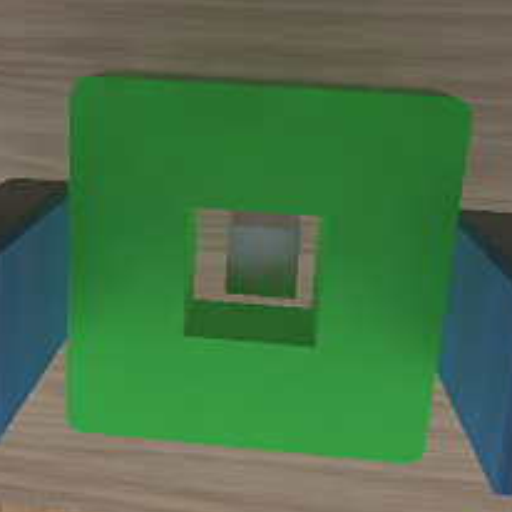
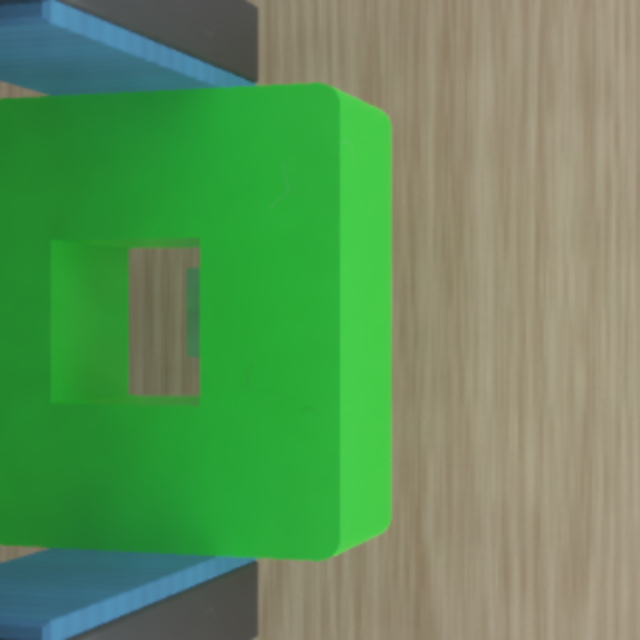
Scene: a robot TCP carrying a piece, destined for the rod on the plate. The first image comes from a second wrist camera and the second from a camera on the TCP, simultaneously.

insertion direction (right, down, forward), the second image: [0.25, 0.00, 0.97]
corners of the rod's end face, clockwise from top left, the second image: (186, 267), (269, 266), (269, 357), (186, 356)
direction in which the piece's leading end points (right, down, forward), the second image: [0.25, 0.00, 0.97]
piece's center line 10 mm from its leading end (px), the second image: (153, 321)
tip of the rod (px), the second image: (227, 312)
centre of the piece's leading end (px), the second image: (196, 321)
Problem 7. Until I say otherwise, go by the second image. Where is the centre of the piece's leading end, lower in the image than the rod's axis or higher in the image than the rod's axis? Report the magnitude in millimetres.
1.2 mm lower
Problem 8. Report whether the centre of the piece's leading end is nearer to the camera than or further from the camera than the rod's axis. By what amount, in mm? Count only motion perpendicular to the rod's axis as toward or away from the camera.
3.0 mm further
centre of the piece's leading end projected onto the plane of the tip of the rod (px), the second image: (205, 321)
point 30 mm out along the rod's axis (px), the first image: (259, 330)
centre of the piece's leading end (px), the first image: (255, 247)
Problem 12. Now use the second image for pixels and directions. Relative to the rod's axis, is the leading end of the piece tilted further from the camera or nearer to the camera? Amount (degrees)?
0°
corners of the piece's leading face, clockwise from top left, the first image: (96, 69), (448, 89), (404, 413), (89, 384)
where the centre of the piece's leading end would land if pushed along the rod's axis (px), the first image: (256, 243)
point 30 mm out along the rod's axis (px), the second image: (90, 310)
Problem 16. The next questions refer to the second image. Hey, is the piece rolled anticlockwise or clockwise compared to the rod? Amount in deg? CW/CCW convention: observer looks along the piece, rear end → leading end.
0°
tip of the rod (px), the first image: (262, 262)
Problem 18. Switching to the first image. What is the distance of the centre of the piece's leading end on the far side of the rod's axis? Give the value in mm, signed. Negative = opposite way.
-3.0
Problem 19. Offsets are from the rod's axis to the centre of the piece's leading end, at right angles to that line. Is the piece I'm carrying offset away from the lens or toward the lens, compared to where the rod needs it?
It's offset toward the lens.
